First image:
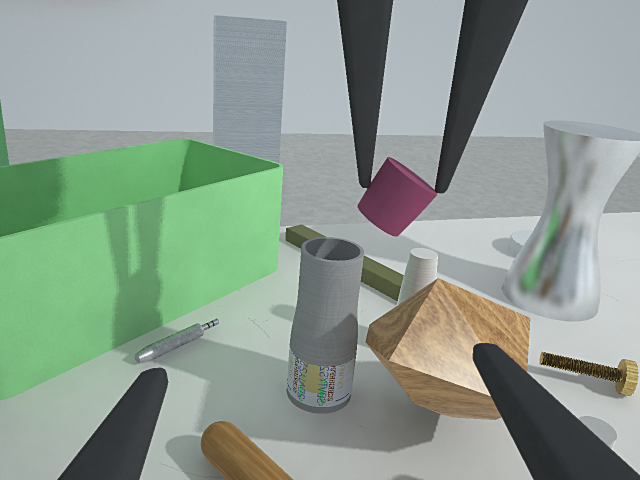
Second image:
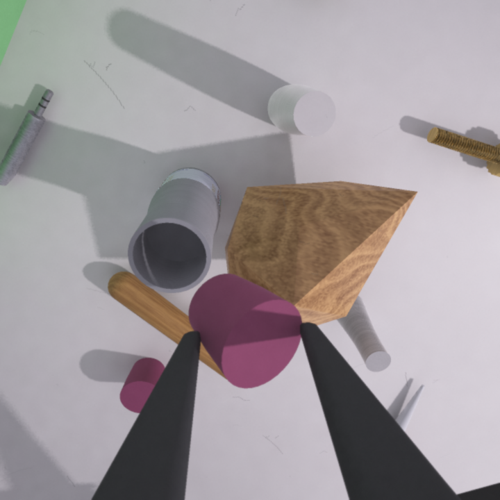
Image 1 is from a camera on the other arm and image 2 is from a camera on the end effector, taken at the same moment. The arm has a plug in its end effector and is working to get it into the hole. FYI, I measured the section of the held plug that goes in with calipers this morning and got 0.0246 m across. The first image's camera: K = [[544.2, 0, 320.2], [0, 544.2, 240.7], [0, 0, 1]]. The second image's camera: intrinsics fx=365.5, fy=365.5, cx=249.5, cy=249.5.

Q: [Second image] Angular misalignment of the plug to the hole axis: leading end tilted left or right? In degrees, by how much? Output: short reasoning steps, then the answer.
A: Leading end at x=220, y=305
20 mm back along its center line: x=256, y=337
If it were straight, that would be at x=219, y=346
The difference has a component of 35.7 px right
At about 3.68 px/mm, that's 35.7 / 3.68 = 9.7 mm
Its tail end leans asin(9.7 / 20) = 29° that way, so its leading end points left
So: Left, 29°
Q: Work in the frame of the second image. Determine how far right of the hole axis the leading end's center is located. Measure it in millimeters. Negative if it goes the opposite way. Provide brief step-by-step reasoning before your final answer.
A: Leading end at x=220, y=305, hole at x=169, y=257
Gap along the axis ≈ 18.9 mm
Pushed straight in, it lands at x=221, y=278
Its miss has a component of 54.4 px right
Scale that way ≈ 2.83 px/mm
Offset = 54.4 / 2.83 = 19.2 mm
So: 19.2
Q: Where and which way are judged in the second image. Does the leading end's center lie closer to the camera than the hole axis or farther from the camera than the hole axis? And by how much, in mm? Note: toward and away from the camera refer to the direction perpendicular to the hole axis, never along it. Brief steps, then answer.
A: The second image: leading end at x=220, y=305, hole at x=169, y=257
The first image: leading end at x=377, y=220, hole at x=332, y=248
Let g be the gap along the axis, d the offset away from the second image's camera, and s the offset to the right in the second image
s ≈ 19.2 mm
In the second image it looks 9.5 mm out along the axis: 0.43 g + 0.89 d - 0.15 s = 9.5
In the first image it looks 14.2 mm out along the axis: 0.92 g - 0.39 d - 0.07 s = 14.2
Solving: g = 18.9 mm, d = 4.8 mm
So: Farther, 4.8 mm
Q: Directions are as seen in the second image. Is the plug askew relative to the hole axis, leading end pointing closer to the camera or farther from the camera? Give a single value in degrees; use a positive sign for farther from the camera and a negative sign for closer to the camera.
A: 8
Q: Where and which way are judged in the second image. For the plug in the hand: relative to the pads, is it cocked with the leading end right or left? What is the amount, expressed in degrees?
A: Left, 30°
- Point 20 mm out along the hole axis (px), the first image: x=336, y=207
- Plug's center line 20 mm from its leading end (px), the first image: x=406, y=183
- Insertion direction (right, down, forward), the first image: [-0.08, 0.92, 0.38]
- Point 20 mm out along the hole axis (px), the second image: x=160, y=284
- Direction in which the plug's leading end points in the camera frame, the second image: [-0.55, -0.31, 0.78]
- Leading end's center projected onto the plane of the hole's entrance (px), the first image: x=372, y=260
